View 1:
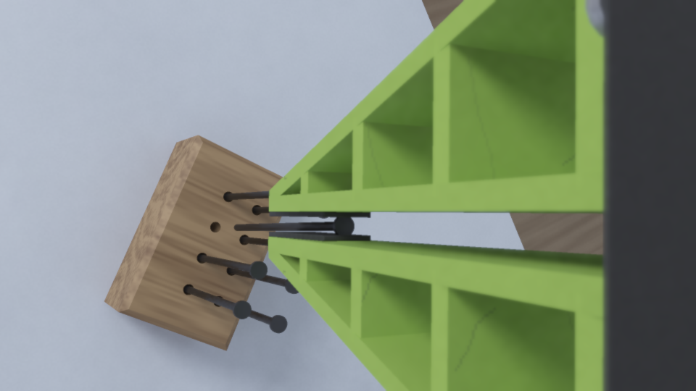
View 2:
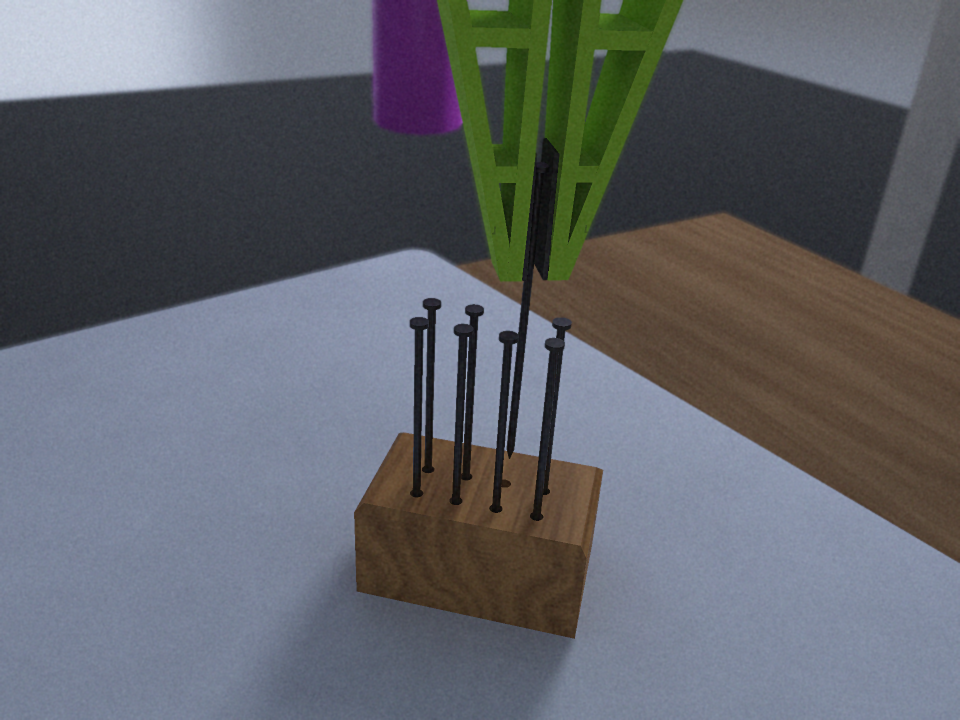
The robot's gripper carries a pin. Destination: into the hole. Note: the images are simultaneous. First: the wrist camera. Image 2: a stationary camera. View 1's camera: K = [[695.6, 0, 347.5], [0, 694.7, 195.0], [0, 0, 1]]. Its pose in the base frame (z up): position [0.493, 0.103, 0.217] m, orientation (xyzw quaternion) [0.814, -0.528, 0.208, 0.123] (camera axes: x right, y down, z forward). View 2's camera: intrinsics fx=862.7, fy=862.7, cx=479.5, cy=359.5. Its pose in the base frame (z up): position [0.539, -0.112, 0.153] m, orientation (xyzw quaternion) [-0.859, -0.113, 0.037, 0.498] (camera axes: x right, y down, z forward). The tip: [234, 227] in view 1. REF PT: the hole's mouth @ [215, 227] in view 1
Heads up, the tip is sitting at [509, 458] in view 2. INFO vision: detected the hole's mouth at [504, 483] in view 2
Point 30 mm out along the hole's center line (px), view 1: [252, 229]
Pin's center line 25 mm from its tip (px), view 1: [265, 227]
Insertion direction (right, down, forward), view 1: [-0.47, 0.02, 0.88]
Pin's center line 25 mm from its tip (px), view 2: [519, 362]
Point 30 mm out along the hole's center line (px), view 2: [513, 374]
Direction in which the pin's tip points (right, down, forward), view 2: [-0.07, 0.88, 0.48]
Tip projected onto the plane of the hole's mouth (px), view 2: [506, 490]
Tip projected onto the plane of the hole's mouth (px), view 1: [223, 226]
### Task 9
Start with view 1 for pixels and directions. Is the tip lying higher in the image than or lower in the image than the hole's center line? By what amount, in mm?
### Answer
0.2 mm higher
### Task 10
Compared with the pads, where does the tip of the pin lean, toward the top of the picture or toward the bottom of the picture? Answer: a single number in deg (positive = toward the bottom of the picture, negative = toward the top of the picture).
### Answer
1
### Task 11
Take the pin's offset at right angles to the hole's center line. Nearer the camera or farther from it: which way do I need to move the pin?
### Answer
Nearer the camera.
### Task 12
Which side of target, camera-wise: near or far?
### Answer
Far.
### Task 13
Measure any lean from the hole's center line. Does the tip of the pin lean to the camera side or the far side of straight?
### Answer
It leans to the far side, by 2°.
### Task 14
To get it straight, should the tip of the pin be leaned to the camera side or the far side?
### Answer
Lean it 2° to the camera side.
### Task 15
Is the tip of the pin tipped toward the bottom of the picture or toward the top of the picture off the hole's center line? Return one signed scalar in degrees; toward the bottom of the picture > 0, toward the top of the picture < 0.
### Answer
1
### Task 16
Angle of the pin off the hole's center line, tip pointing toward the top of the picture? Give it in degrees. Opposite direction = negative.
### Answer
-1
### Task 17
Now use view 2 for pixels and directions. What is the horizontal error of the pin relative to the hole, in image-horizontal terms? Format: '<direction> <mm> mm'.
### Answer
right 0.7 mm
